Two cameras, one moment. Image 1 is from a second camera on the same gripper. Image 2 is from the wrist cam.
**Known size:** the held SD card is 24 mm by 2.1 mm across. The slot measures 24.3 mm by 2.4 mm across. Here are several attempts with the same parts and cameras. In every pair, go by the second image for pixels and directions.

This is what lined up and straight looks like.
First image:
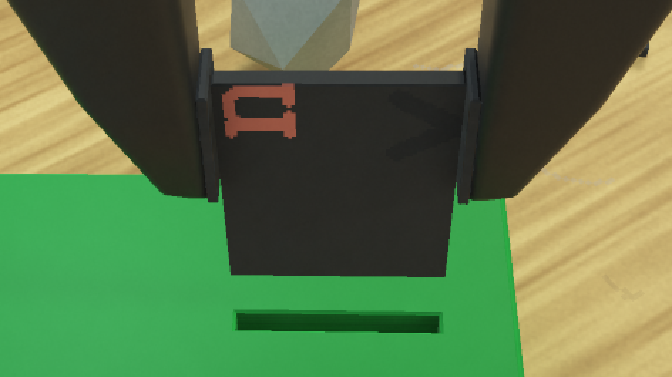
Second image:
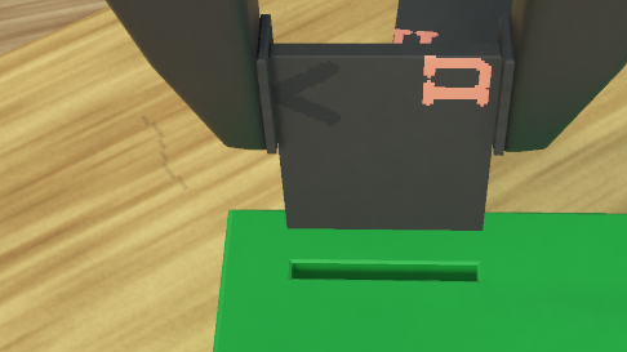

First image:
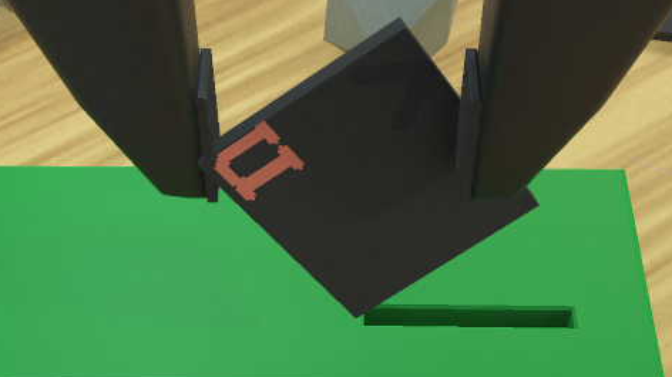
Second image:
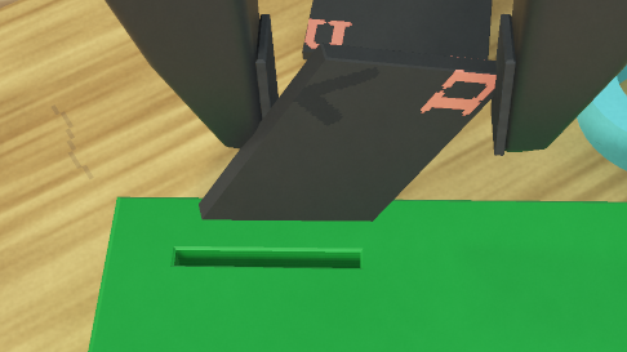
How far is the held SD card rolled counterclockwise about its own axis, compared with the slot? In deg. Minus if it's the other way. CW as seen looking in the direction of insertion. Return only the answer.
19
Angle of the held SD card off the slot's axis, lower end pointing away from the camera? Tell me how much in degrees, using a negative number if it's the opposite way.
4
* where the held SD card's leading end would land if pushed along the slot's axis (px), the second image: (293, 262)
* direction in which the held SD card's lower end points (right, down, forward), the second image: [-0.45, 0.60, 0.67]

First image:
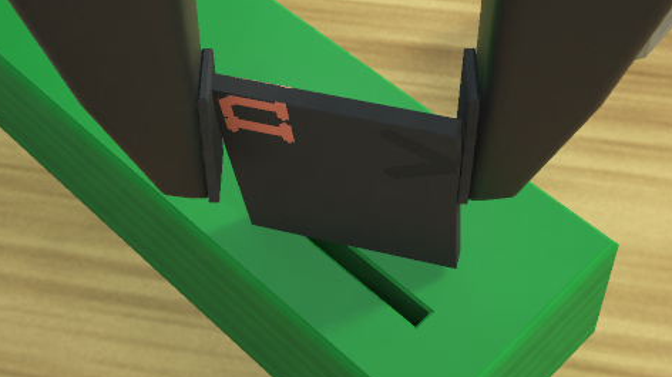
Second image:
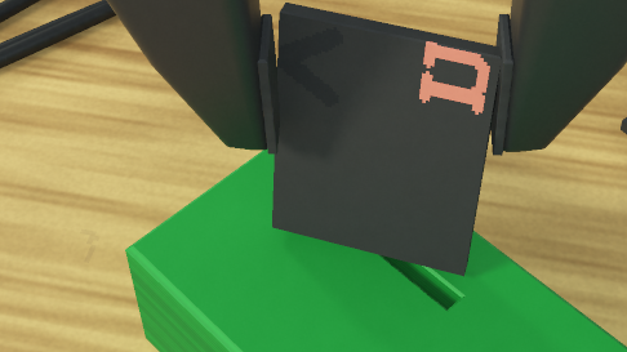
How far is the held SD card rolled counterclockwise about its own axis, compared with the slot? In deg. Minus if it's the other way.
29
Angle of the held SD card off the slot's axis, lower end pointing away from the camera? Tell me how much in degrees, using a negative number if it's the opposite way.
-10
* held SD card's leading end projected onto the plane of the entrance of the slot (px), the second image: (368, 250)
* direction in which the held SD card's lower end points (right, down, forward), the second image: [-0.04, 0.81, 0.58]
